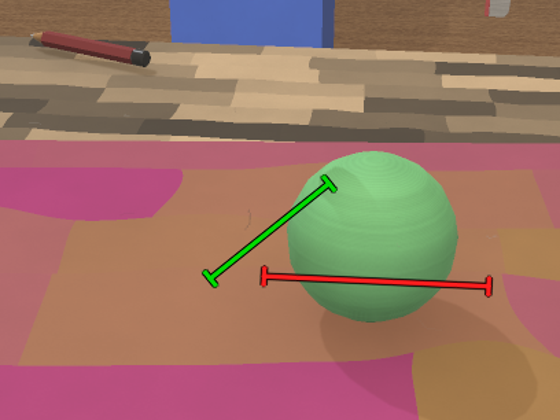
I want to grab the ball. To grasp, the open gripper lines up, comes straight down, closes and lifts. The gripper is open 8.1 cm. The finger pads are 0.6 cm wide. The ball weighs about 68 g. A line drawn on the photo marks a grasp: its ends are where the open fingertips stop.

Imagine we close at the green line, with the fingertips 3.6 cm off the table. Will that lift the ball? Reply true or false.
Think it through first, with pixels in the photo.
Open fingertips: (210, 278) and (328, 183)
Way in: clear.
The fingers overlap it by 1.0 cm from their tips.
They only catch its edge, so the first finger pushes it aside.
Answer: false
